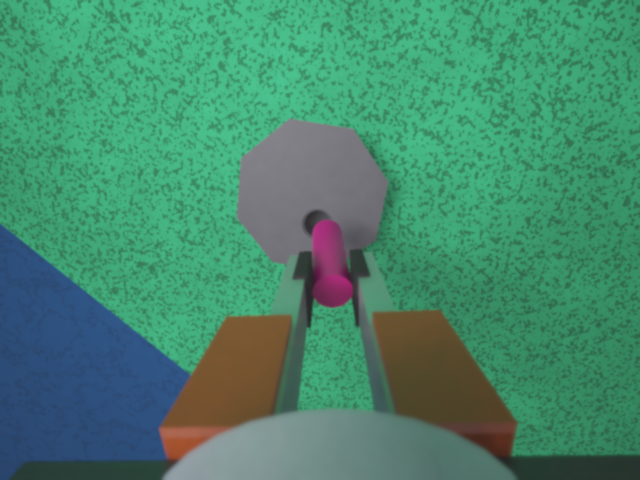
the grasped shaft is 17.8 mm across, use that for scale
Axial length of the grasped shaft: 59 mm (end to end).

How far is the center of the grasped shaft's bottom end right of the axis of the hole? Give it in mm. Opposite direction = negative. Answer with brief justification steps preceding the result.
Tip at x=327, y=233, hole at x=317, y=224
Gap along the axis ≈ 39.5 mm
Pushed straight in, it lands at x=329, y=218
Its miss has a component of 11.3 px right
Scale that way ≈ 1.35 px/mm
Offset = 11.3 / 1.35 = 8.4 mm
Answer: 8.4
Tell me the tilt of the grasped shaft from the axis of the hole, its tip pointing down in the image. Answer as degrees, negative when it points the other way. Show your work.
Tip at x=327, y=233
50 mm back along its center line: x=331, y=279
If it were straight, that would be at x=323, y=262
The difference has a component of 18.1 px down in the image
At about 2.01 px/mm, that's 18.1 / 2.01 = 9.0 mm
Its back end leans asin(9.0 / 50) = 10° that way, so its tip points up in the image
Answer: -10
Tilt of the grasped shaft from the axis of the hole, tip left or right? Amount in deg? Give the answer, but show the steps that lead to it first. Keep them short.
Tip at x=327, y=233
50 mm back along its center line: x=331, y=279
If it were straight, that would be at x=323, y=262
The difference has a component of 8.3 px right
At about 2.17 px/mm, that's 8.3 / 2.17 = 3.8 mm
Its back end leans asin(3.8 / 50) = 4° that way, so its tip points left
Answer: Left, 4°
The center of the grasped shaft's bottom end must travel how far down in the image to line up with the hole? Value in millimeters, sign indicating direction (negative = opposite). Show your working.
Tip at x=327, y=233, hole at x=317, y=224
Gap along the axis ≈ 39.5 mm
Pushed straight in, it lands at x=329, y=218
Its miss has a component of 6.0 px up in the image
Scale that way ≈ 1.31 px/mm
Offset = 6.0 / 1.31 = 4.6 mm
Answer: 4.6
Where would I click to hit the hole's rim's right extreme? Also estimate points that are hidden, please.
x=331, y=224
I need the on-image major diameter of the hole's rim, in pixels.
27 px
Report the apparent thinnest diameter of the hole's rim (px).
26 px
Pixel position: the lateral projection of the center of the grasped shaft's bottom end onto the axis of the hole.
x=313, y=240
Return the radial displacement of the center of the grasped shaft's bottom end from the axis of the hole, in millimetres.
9.6 mm
